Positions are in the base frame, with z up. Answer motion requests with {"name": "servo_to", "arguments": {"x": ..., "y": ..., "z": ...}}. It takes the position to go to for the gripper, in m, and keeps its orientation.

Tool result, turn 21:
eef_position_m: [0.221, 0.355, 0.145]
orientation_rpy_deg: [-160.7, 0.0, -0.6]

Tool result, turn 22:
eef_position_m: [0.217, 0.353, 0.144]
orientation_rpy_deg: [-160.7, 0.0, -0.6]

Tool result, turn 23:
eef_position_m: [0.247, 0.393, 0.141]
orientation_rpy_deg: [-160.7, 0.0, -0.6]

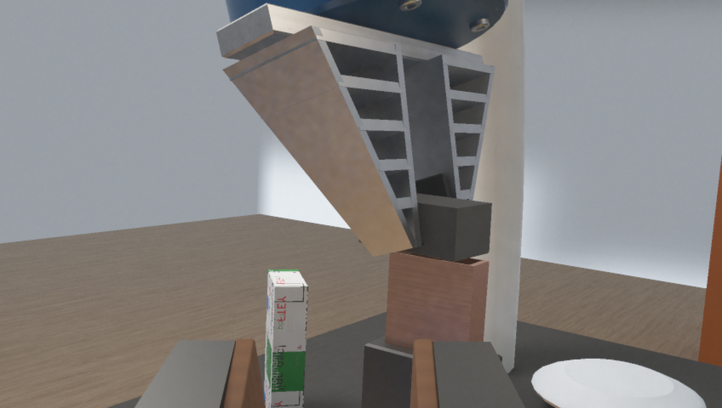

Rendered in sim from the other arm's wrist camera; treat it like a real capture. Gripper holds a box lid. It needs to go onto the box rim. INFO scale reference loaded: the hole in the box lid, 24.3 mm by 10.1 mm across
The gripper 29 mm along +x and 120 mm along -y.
{"name": "servo_to", "arguments": {"x": 0.276, "y": 0.273, "z": 0.141}}
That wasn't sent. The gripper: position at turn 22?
[0.217, 0.353, 0.144]
